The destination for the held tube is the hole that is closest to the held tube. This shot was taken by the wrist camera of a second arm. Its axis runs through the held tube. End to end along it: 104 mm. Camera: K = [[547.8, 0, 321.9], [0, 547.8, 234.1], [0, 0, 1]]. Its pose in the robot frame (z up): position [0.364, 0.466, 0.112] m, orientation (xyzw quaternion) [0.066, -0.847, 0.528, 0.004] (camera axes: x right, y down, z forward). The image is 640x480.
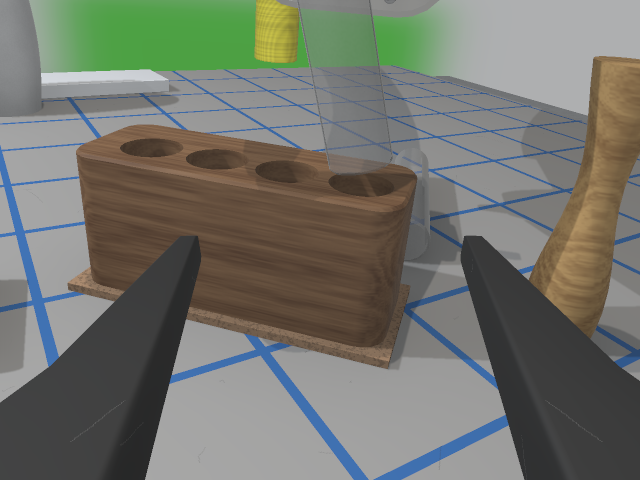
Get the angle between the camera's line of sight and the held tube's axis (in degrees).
73

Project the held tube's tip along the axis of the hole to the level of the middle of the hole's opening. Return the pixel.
[359, 182]

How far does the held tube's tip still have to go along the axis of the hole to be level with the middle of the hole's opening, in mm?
5.8 mm

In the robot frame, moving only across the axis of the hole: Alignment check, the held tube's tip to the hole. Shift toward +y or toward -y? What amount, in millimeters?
0.7 mm +y

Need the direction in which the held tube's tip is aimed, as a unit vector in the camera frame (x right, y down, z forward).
[0.19, 0.90, 0.40]

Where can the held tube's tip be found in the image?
[361, 165]

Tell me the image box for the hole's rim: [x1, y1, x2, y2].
[328, 172, 394, 196]

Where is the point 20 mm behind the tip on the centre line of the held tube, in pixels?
[350, 100]

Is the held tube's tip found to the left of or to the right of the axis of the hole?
left

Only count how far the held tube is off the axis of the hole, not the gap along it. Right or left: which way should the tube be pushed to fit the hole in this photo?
It should be pushed to the right.

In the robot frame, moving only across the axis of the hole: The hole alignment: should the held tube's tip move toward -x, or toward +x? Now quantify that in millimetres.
0.7 mm -x

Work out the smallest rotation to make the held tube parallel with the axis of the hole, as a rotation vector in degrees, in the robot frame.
[-1, -15, 0]

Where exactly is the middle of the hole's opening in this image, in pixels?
[361, 184]

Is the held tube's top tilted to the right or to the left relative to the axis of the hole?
left

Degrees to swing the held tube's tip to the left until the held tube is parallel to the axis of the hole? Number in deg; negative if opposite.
15

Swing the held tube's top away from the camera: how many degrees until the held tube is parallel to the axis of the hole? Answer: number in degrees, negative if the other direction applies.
-1

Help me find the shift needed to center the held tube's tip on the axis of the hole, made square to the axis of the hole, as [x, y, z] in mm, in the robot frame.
[-0.7, 0.7, 0.0]

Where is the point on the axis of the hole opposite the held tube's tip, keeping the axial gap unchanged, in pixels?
[363, 166]

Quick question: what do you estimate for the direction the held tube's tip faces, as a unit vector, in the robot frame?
[-0.27, 0.01, -0.96]
